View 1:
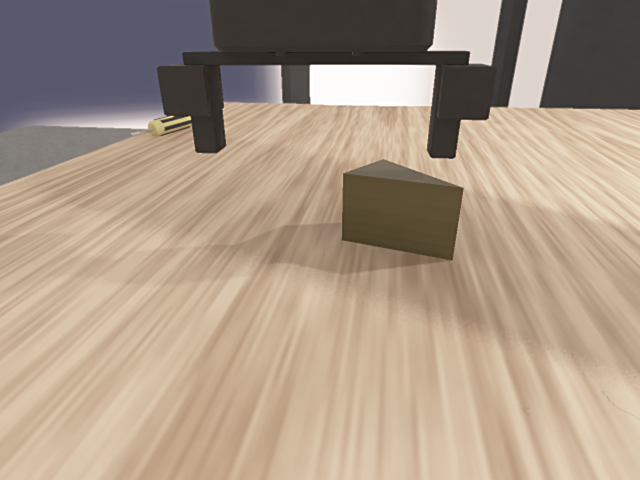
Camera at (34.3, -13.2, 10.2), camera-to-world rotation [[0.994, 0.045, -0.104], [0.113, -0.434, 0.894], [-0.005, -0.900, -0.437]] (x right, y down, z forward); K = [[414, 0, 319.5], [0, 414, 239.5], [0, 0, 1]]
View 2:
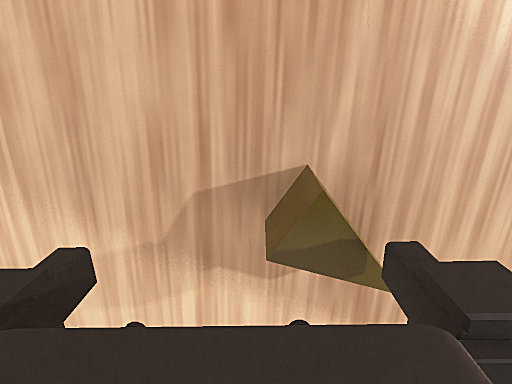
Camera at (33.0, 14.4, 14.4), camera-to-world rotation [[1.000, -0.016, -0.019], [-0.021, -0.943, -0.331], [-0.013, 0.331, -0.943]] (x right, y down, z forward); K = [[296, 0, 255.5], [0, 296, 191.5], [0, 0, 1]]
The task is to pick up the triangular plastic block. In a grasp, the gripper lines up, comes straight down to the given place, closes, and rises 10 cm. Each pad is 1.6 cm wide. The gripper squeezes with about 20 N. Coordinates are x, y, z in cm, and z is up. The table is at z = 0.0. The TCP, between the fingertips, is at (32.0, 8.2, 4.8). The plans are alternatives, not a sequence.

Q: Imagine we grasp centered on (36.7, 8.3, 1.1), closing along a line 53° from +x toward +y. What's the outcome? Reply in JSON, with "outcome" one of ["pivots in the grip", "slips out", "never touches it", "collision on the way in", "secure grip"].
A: {"outcome": "secure grip"}

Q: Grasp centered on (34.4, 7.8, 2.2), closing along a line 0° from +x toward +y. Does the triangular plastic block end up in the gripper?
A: Yes

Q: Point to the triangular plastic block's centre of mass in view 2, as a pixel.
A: (322, 229)

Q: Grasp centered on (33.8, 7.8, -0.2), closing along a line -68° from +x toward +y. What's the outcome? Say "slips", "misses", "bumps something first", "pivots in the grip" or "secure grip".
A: bumps something first

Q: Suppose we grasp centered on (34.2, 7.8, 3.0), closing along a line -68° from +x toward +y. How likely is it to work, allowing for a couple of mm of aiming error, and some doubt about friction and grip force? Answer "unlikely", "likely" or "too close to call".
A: too close to call

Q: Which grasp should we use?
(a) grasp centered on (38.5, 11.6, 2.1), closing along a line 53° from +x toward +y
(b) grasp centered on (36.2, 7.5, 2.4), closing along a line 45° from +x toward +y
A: (b)

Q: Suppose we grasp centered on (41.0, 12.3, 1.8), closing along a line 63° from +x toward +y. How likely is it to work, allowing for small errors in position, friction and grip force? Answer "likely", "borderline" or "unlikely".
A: unlikely
